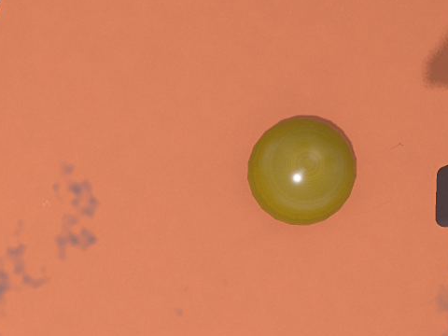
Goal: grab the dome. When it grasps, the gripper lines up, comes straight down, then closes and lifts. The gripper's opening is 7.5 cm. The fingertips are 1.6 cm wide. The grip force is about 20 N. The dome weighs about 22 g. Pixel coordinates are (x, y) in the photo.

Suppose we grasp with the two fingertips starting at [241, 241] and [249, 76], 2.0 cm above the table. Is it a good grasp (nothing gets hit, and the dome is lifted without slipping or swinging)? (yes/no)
no
